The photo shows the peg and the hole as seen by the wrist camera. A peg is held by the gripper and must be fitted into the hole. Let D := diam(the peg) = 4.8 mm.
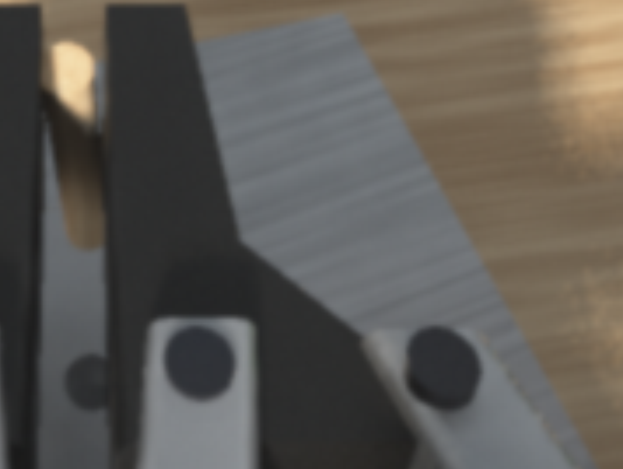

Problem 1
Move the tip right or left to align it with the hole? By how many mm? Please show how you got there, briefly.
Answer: Tip at (88, 228), hole at (92, 381)
Gap along the axis ≈ 10.4 mm
Pushed straight in, it lands at (89, 282)
Its miss has a component of 1.2 px left
Scale that way ≈ 9.33 px/mm
Offset = 1.2 / 9.33 = 0.1 mm
So: 0.1 mm right

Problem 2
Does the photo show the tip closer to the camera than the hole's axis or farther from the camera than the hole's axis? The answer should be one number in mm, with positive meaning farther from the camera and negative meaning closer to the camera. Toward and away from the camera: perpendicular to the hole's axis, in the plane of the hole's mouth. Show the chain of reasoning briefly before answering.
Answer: Tip at (88, 228), hole at (92, 381)
Gap along the axis ≈ 10.4 mm
Pushed straight in, it lands at (89, 282)
Its miss has a component of 99.6 px farther from the camera
Scale that way ≈ 9.2 px/mm
Offset = 99.6 / 9.2 = 10.8 mm
So: 10.8

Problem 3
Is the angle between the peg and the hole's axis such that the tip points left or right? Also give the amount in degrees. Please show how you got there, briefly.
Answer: Tip at (88, 228)
30 mm back along its center line: (68, 89)
If it were straight, that would be at (85, 37)
The difference has a component of 17.7 px left
At about 11.2 px/mm, that's 17.7 / 11.2 = 1.6 mm
Its top leans asin(1.6 / 30) = 3° that way, so its tip points right
So: 3 degrees right

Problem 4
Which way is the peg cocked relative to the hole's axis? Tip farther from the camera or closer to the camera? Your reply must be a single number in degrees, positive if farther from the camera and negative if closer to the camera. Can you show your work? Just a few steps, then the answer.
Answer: Tip at (88, 228)
30 mm back along its center line: (68, 89)
If it were straight, that would be at (85, 37)
The difference has a component of 47.5 px closer to the camera
At about 8.95 px/mm, that's 47.5 / 8.95 = 5.3 mm
Its top leans asin(5.3 / 30) = 10° that way, so its tip points farther from the camera
So: 10

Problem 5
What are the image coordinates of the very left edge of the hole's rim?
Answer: (64, 382)

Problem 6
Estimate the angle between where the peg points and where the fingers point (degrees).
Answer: 77

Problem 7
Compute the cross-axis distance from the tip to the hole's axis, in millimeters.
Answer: 10.8
